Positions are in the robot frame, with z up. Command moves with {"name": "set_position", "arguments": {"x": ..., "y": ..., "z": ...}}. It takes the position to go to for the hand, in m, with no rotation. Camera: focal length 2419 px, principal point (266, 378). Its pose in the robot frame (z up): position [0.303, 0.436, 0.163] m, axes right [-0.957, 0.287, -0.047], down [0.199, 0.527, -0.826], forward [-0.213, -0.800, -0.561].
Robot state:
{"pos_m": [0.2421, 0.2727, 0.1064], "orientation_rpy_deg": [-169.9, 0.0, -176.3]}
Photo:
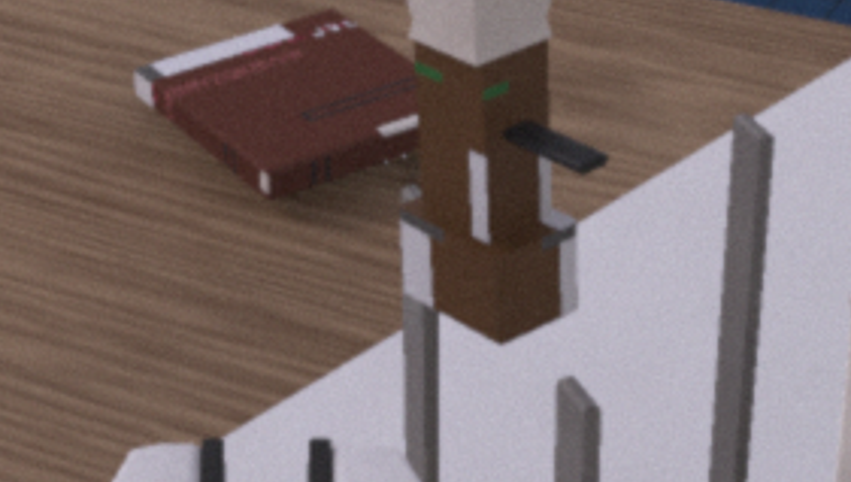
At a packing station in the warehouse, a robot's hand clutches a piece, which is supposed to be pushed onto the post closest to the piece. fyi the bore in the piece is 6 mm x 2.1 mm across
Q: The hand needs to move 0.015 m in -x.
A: {"name": "set_position", "arguments": {"x": 0.2271, "y": 0.2727, "z": 0.1064}}
